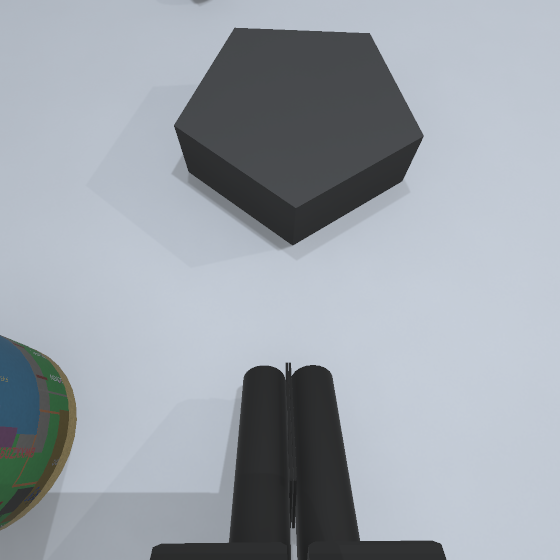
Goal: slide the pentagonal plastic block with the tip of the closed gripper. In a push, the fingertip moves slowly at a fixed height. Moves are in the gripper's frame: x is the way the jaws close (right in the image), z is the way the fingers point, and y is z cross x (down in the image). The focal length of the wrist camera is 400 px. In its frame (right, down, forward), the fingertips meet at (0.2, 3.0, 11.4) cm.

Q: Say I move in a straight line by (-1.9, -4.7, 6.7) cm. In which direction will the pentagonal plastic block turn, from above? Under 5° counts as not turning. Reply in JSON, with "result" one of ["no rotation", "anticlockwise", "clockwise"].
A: {"result": "clockwise"}
